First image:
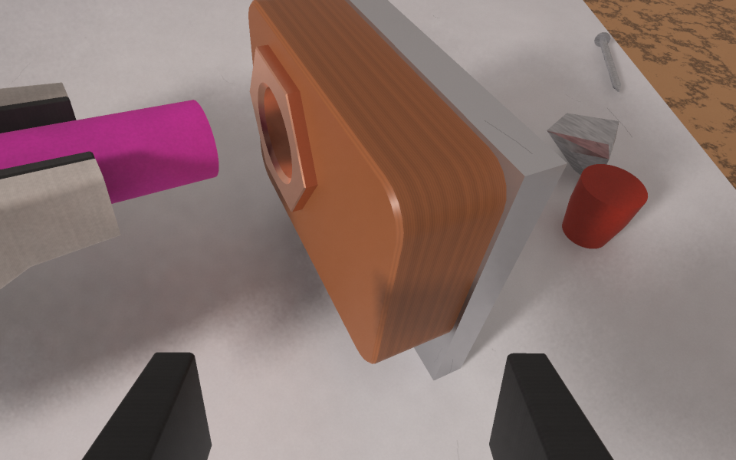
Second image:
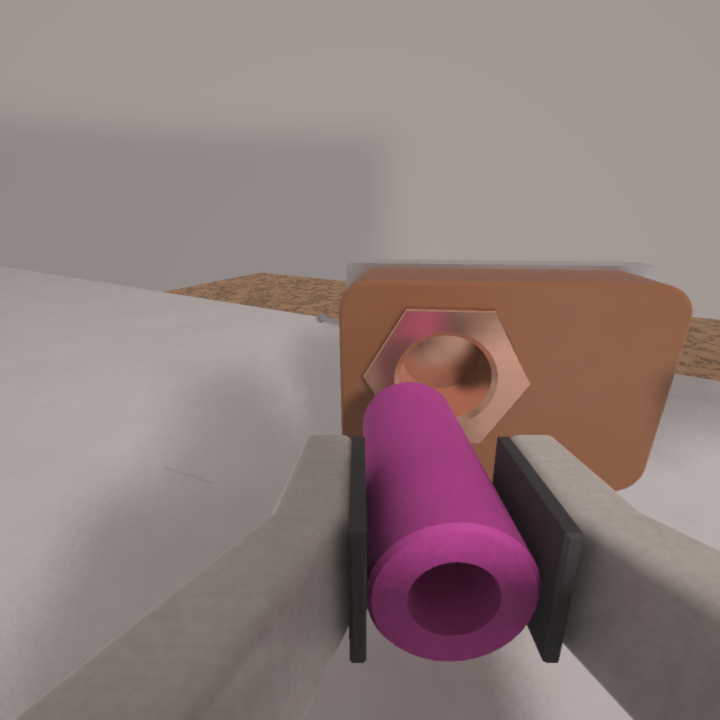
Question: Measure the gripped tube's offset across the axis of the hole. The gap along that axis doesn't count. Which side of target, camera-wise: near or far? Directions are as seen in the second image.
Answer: Far.
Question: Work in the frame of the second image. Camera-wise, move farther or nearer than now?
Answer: Nearer
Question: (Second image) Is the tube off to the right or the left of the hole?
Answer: It's off to the left.
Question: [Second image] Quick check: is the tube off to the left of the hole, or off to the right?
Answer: It's off to the left.
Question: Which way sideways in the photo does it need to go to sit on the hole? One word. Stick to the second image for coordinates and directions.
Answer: right
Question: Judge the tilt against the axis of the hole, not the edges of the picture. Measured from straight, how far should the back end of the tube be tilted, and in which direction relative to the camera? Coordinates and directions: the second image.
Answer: 4°, away from the camera
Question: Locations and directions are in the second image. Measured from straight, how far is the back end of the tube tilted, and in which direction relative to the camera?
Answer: 4°, toward the camera
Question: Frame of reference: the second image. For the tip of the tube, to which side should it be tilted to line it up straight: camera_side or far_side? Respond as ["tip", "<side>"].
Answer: ["tip", "camera_side"]
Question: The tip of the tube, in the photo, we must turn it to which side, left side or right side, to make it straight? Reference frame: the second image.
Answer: right
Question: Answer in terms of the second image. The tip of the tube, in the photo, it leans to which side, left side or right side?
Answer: left
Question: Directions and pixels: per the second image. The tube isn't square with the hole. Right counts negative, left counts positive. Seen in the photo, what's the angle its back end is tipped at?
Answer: -8°
